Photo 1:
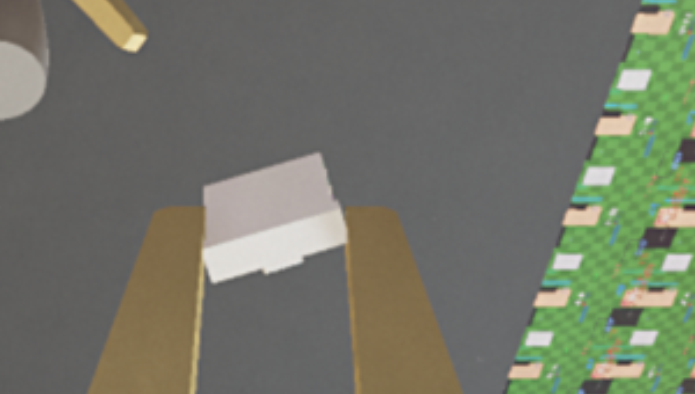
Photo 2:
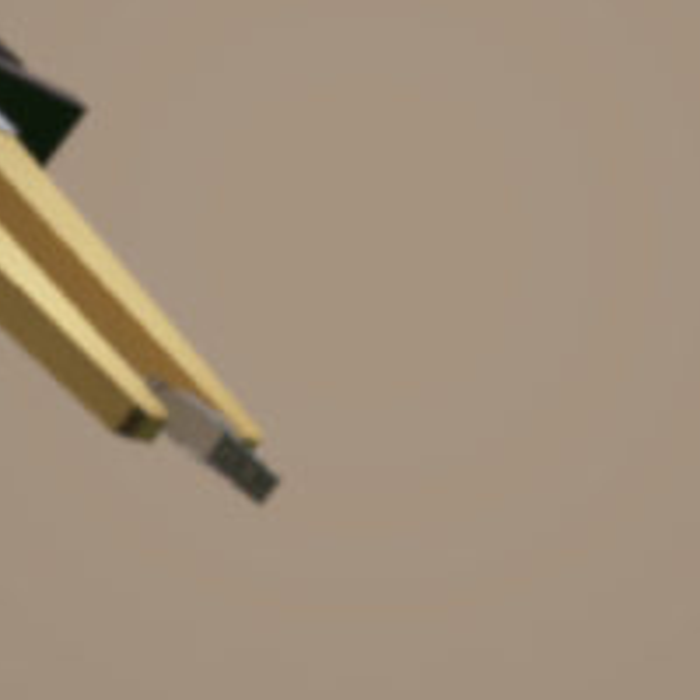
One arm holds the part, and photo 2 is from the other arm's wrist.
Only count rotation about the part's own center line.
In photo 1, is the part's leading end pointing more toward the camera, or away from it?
away
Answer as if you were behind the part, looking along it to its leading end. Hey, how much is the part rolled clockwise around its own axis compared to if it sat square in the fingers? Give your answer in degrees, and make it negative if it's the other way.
-15
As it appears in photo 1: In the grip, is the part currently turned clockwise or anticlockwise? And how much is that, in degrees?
anticlockwise, 15°
